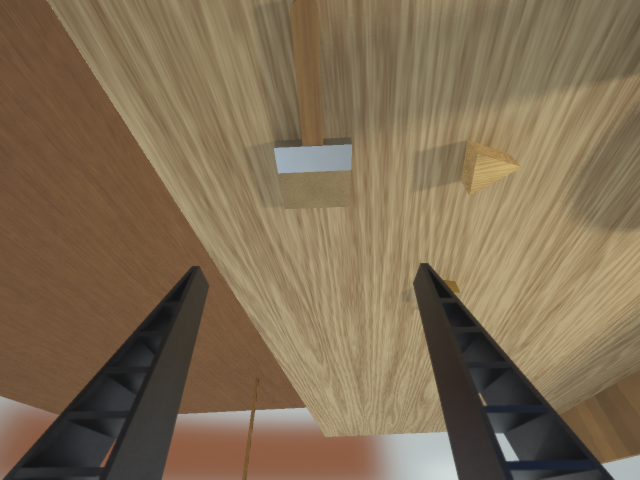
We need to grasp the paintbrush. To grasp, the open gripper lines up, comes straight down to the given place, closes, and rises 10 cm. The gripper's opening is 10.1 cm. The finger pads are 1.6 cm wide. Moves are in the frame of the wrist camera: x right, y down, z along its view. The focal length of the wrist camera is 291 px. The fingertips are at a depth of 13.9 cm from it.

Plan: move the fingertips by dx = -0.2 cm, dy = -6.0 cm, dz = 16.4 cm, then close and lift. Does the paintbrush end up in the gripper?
Yes
